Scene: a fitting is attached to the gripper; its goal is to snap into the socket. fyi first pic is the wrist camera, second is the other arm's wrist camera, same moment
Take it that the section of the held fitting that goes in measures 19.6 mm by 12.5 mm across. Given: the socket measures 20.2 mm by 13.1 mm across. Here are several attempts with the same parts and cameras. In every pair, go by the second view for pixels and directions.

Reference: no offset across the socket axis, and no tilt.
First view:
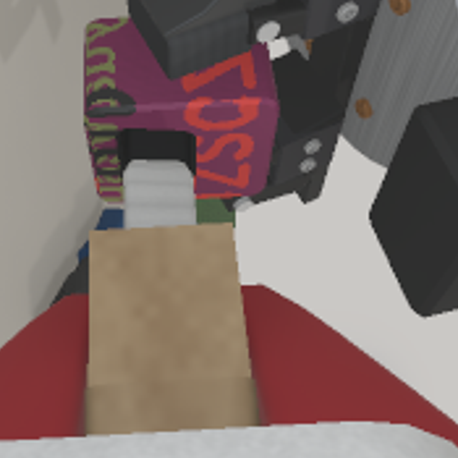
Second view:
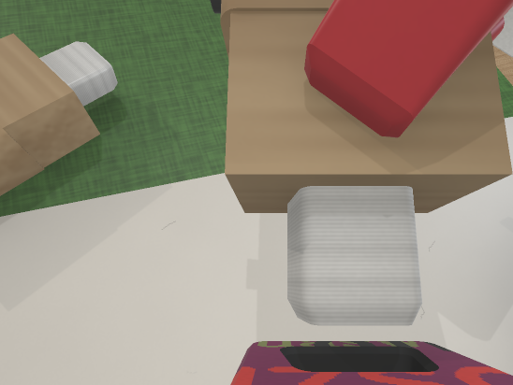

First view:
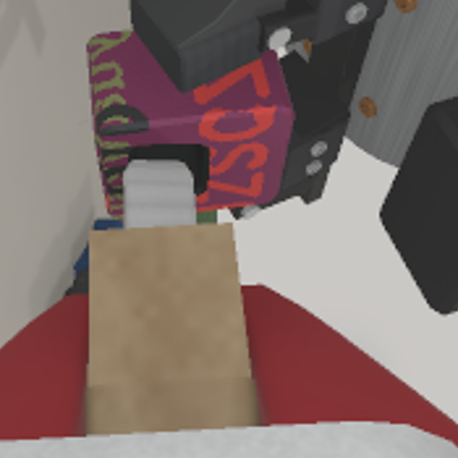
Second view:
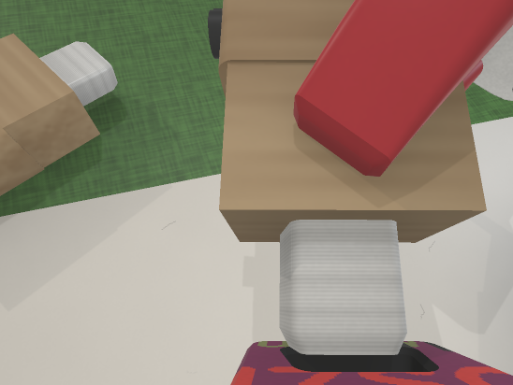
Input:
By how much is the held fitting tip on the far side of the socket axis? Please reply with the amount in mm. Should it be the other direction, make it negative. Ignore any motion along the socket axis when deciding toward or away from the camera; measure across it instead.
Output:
2

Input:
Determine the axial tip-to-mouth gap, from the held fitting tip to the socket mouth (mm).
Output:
1 mm
